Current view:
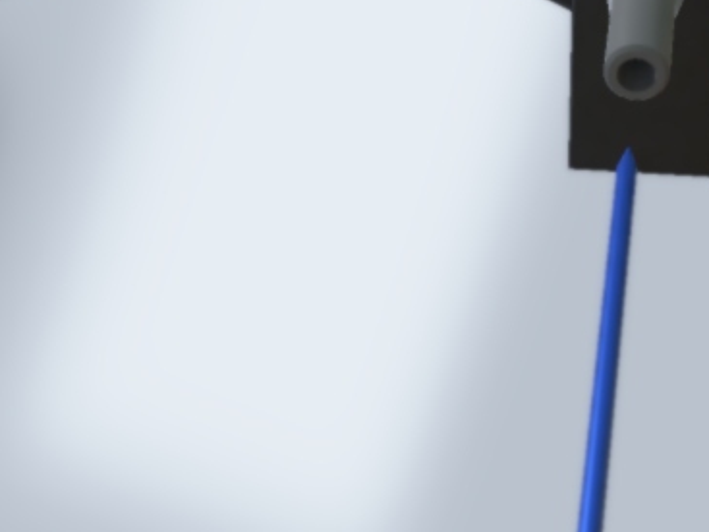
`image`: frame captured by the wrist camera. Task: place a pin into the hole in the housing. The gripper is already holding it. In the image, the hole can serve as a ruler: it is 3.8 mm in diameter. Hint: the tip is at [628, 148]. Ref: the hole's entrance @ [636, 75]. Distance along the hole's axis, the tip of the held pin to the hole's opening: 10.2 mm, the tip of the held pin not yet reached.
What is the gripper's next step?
It's lined up and straight, so guide it straight in.
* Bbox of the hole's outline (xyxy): [616, 58, 656, 92]
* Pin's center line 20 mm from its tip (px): [612, 312]
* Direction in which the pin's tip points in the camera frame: [0.11, -0.82, 0.56]
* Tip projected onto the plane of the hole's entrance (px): [636, 75]
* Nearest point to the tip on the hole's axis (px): [628, 148]
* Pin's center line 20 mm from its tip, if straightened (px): [612, 312]
